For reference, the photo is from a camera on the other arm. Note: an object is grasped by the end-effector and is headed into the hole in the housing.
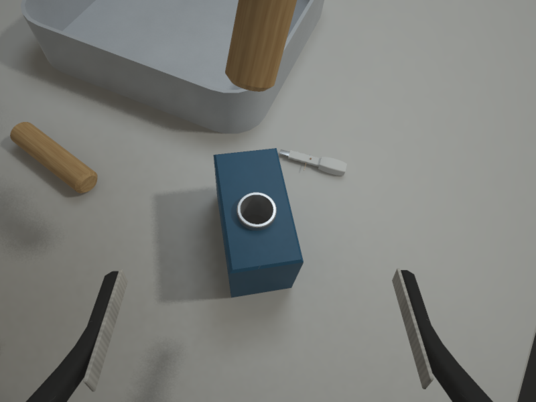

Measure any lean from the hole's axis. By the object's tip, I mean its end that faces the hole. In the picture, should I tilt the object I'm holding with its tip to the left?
No

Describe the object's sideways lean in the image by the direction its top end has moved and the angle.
Right, 9°

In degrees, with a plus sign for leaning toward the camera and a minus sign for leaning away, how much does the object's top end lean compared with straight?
-27°

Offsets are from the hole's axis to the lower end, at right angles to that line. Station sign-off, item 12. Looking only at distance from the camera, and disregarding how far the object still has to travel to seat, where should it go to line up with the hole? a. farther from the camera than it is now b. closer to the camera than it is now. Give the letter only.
b

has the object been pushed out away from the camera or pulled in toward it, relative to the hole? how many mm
pushed out away from the camera, 5.4 mm

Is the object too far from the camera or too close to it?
Too far from the camera, by 5.4 mm.

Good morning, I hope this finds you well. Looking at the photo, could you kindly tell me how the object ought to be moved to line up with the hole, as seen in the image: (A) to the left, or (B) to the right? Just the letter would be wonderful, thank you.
B
